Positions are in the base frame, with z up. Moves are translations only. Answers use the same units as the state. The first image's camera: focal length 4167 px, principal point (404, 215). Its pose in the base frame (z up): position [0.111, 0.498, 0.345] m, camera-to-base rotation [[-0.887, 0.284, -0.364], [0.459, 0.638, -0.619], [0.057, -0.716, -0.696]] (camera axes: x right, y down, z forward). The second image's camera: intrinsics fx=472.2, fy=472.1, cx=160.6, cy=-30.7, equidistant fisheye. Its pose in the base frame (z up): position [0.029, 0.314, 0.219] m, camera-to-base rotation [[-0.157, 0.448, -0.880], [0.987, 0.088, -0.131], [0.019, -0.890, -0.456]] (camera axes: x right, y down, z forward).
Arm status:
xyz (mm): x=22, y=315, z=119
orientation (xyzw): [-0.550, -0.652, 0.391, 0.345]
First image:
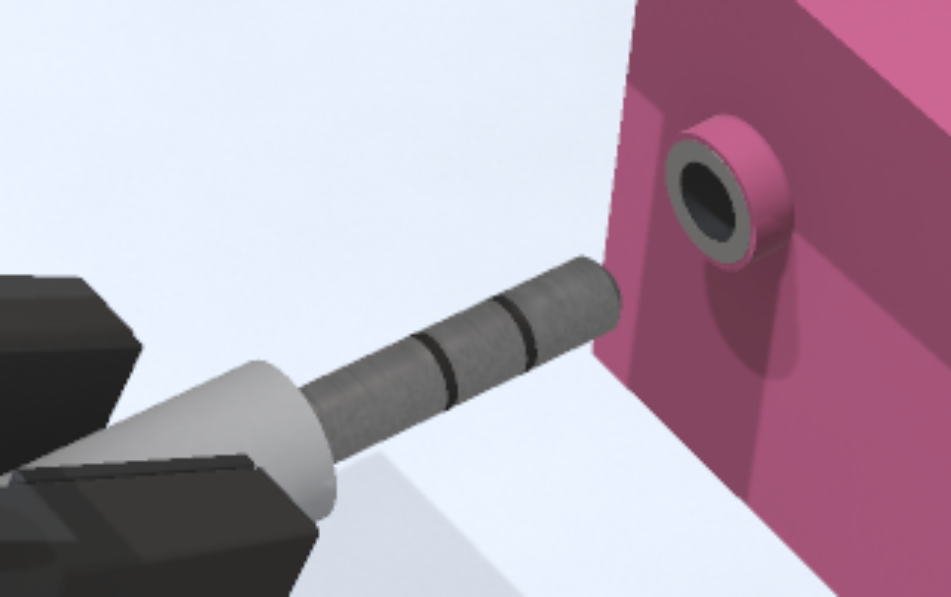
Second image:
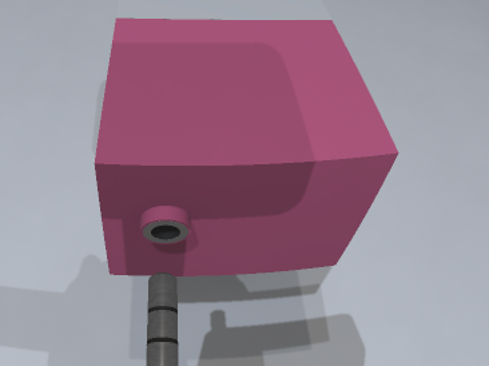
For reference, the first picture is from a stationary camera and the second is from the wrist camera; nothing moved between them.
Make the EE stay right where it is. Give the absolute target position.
x=22, y=315, z=119
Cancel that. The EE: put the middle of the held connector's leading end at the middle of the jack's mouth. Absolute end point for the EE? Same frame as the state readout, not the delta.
x=13, y=314, z=124
